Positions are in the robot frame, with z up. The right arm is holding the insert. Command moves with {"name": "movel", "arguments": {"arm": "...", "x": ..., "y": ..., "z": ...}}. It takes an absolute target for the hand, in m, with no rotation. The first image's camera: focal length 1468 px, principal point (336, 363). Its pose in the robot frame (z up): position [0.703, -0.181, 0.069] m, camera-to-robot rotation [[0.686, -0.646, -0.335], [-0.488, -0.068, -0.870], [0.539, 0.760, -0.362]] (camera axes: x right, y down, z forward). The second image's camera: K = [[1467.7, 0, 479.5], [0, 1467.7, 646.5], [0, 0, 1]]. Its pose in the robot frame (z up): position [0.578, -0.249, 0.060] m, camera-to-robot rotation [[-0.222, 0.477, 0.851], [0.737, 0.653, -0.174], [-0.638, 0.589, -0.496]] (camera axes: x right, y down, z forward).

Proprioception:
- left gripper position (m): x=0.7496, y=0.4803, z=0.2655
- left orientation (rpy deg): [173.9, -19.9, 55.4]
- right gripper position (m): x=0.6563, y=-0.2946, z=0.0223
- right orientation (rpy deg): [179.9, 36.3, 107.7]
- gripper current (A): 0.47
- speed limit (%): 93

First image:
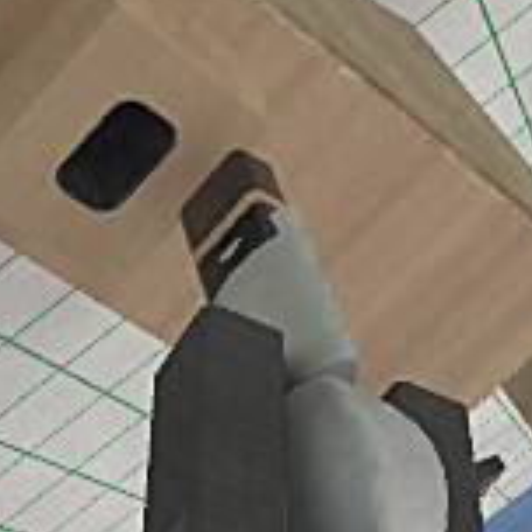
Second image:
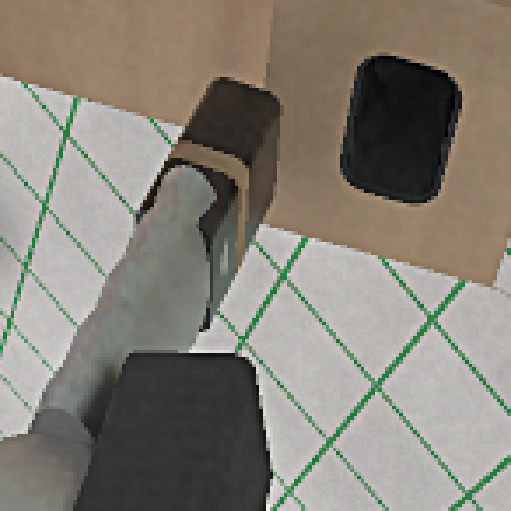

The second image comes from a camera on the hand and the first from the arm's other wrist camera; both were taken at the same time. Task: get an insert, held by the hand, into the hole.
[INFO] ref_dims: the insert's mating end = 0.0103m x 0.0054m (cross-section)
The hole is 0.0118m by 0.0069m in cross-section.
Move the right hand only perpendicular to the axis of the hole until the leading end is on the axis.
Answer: {"name": "movel", "arguments": {"arm": "right", "x": 0.6524, "y": -0.2854, "z": 0.0165}}
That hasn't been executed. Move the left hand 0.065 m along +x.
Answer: {"name": "movel", "arguments": {"arm": "left", "x": 0.8146, "y": 0.4803, "z": 0.2655}}
